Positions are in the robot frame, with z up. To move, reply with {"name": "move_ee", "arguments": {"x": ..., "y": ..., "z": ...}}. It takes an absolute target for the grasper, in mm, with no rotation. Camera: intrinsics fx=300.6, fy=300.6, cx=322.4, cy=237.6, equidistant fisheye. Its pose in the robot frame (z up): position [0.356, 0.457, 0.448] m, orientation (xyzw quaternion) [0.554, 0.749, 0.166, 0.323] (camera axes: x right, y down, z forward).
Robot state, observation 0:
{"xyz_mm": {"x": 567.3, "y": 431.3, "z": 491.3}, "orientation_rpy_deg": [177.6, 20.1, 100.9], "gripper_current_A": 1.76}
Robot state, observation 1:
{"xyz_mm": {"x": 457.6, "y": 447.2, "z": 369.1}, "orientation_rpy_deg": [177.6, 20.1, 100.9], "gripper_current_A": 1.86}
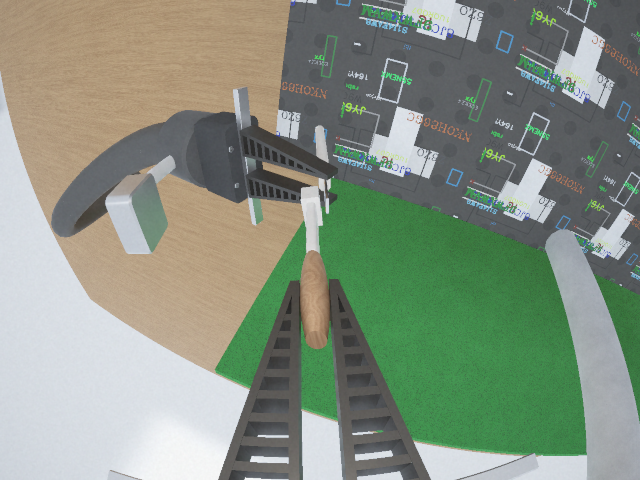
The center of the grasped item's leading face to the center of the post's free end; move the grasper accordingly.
{"name": "move_ee", "arguments": {"x": 460.7, "y": 457.1, "z": 365.2}}
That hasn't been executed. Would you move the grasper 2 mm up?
{"name": "move_ee", "arguments": {"x": 457.6, "y": 447.2, "z": 371.1}}
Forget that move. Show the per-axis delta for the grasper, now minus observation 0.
{"x": -109.7, "y": 15.9, "z": -122.2}
